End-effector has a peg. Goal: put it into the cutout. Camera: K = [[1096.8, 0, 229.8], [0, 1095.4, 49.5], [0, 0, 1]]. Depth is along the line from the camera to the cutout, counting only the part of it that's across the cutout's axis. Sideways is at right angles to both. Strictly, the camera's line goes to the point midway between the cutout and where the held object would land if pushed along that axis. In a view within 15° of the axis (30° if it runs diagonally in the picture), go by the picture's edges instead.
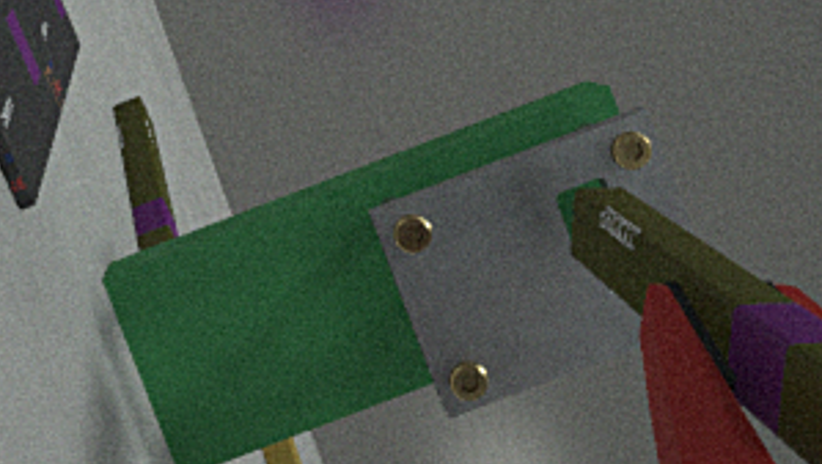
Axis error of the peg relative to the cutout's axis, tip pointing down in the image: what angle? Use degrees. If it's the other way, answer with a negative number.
-4
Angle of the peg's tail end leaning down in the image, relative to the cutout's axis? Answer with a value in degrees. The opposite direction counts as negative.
4
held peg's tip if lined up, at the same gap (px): (612, 230)
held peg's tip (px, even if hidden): (596, 221)
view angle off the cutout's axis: 21°
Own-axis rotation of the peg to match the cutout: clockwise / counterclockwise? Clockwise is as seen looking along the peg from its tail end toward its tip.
counterclockwise
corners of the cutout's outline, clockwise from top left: (553, 194), (603, 175), (628, 241), (578, 260)
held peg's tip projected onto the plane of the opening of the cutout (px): (576, 209)
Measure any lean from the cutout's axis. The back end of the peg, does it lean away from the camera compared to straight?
Yes
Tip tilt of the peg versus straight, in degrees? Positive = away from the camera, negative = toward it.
-10°
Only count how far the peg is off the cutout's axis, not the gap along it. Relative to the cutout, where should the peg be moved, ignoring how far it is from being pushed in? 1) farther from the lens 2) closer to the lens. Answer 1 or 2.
1
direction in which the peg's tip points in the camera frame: [-0.11, -0.18, 0.98]
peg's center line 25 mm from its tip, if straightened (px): (655, 256)
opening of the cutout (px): (591, 218)
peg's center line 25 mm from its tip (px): (673, 280)
